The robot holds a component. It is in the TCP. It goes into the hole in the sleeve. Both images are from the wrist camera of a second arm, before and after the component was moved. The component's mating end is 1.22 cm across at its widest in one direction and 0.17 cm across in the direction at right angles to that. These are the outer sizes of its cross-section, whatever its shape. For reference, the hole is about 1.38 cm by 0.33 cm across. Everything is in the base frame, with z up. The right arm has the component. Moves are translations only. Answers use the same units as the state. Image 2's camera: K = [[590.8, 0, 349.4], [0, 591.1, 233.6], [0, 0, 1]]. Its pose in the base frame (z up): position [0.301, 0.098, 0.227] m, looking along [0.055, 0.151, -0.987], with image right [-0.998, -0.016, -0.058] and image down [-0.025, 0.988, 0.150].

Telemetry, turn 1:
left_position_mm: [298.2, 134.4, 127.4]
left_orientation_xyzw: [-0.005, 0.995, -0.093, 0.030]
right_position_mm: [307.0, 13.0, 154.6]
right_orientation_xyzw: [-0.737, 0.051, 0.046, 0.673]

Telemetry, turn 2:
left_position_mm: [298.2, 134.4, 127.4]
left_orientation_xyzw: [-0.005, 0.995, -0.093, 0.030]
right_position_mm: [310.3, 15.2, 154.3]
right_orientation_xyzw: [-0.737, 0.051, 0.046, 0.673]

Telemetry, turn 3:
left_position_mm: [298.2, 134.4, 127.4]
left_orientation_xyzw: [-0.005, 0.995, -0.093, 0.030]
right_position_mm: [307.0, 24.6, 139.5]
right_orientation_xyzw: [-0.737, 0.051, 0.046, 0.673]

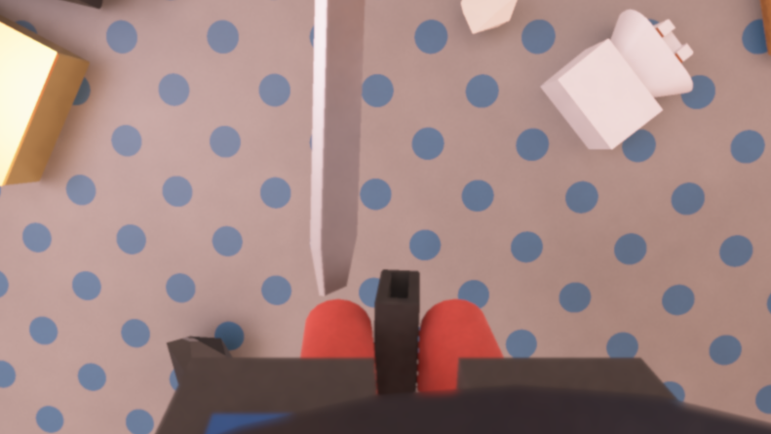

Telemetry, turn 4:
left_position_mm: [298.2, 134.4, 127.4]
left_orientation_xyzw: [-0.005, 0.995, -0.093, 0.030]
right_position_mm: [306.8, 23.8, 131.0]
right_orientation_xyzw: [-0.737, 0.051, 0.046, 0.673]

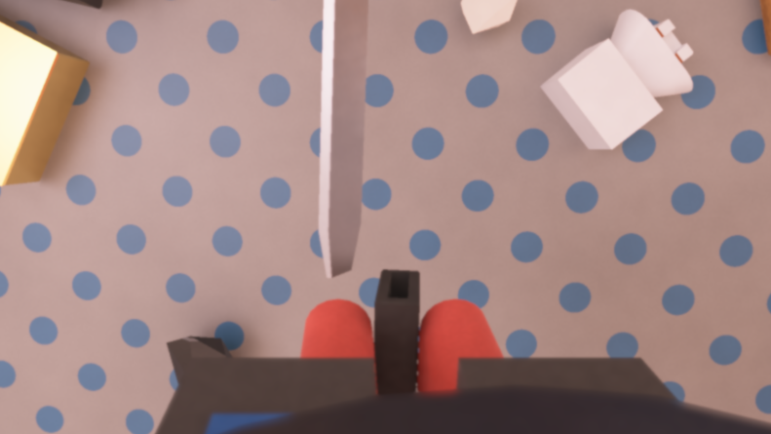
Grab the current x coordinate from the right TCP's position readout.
306.8
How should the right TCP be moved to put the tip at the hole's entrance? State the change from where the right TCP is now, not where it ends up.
[-10.1, 2.3, -3.2]
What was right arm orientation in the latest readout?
[-0.737, 0.051, 0.046, 0.673]
